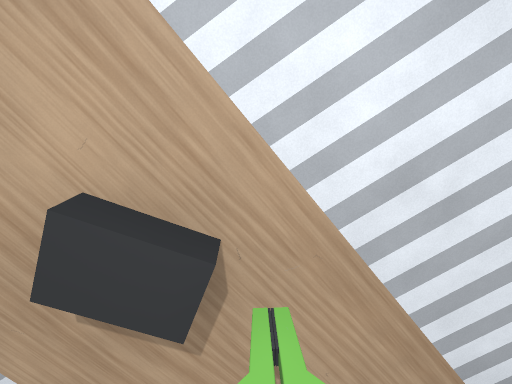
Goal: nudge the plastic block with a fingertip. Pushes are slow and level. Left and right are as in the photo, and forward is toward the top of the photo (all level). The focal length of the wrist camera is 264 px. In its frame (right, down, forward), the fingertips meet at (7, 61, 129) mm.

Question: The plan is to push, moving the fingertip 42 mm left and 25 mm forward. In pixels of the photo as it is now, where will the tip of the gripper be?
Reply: (178, 272)

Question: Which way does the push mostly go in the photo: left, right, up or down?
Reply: left

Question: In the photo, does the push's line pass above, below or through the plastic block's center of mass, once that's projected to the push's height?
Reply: Above it

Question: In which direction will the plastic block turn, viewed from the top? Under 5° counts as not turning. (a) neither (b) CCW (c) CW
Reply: b
